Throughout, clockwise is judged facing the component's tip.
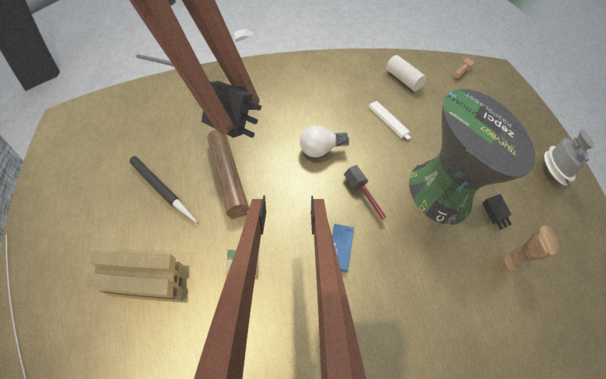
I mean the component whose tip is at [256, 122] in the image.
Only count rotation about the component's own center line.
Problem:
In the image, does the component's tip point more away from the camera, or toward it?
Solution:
Toward
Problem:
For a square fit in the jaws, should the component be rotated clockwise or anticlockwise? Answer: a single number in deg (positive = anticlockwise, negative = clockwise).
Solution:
30
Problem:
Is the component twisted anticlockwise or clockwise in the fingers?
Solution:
Clockwise
